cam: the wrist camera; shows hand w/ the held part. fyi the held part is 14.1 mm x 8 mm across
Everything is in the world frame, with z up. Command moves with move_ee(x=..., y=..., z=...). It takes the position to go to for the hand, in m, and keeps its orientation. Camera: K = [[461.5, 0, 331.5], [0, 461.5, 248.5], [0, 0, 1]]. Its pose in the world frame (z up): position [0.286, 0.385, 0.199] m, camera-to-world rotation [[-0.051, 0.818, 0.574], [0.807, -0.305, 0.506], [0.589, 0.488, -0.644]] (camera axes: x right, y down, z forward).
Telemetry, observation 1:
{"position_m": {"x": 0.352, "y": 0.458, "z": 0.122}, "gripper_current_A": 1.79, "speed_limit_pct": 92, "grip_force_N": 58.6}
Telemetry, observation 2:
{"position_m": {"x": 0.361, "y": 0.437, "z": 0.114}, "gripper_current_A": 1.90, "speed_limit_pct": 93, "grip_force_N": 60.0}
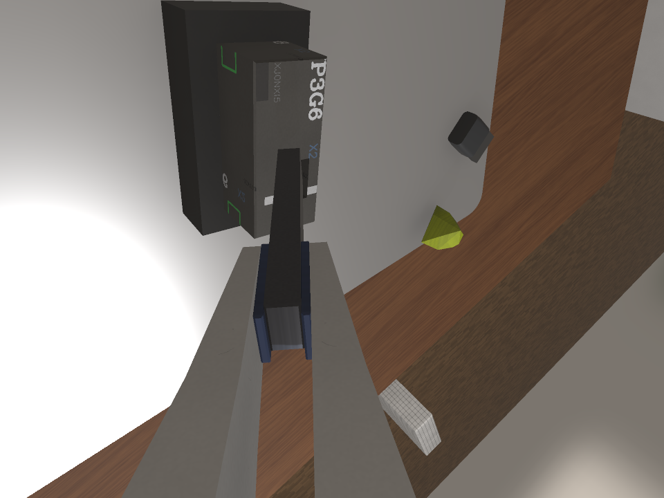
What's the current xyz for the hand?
{"x": 0.361, "y": 0.437, "z": 0.114}

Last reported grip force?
60.0 N
